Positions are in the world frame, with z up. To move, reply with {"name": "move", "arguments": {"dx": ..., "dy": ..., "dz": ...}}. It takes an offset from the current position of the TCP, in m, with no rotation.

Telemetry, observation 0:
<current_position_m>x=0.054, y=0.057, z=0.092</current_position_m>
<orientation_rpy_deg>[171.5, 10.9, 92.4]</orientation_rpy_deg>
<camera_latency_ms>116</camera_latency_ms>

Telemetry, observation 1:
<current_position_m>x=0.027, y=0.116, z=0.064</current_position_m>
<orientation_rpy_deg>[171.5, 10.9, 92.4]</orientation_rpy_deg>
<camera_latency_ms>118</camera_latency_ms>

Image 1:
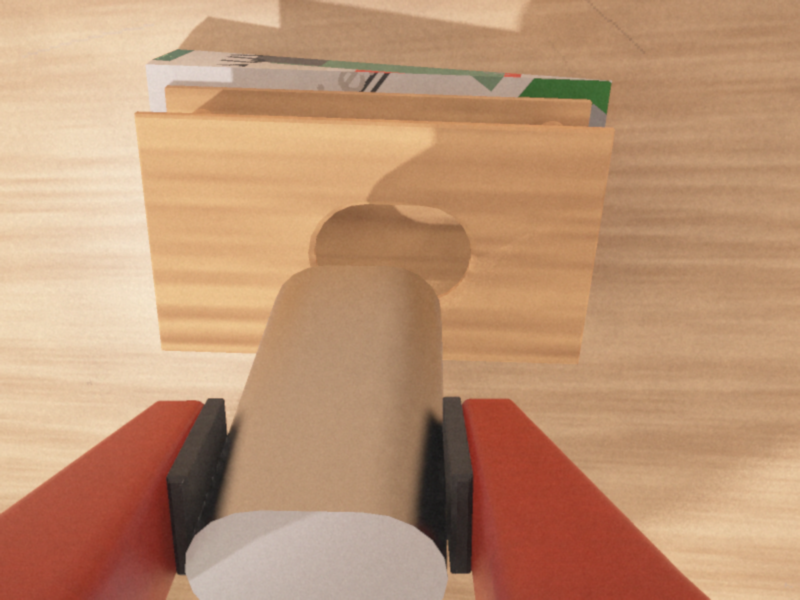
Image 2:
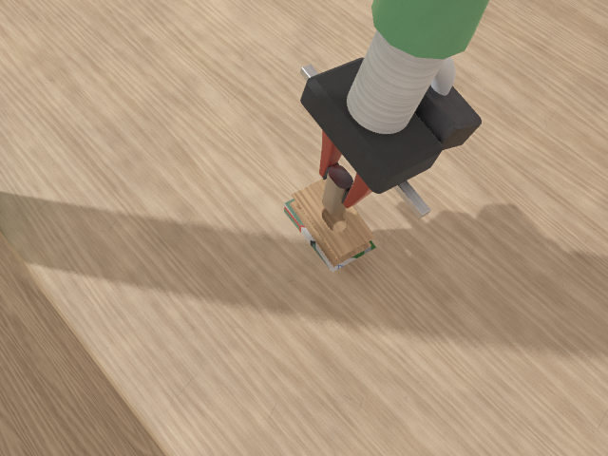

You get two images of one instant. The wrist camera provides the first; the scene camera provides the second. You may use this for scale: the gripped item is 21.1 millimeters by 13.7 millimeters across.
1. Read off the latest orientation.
[171.5, 10.9, 92.4]

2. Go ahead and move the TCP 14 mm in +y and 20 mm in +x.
{"name": "move", "arguments": {"dx": 0.020, "dy": 0.014, "dz": 0.000}}
